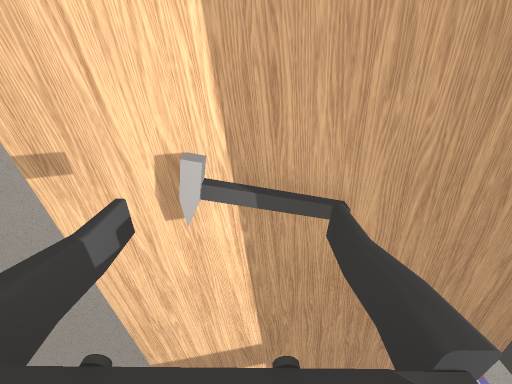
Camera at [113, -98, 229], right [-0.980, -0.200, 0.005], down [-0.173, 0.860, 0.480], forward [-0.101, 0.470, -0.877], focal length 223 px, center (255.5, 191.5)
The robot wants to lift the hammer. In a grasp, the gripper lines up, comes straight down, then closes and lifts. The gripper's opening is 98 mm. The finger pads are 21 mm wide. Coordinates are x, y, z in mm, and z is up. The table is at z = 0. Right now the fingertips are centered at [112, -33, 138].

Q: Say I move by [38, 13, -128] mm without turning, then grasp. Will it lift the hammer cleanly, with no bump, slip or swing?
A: No.
